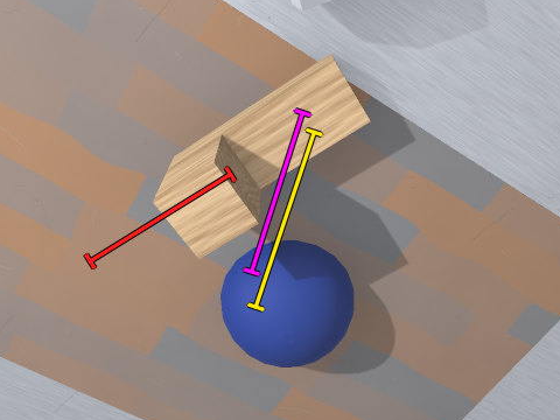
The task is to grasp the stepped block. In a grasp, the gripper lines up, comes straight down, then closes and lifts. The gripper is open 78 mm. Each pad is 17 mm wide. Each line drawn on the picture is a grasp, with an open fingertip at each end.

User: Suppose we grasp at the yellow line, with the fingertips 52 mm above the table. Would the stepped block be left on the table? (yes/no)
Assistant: yes
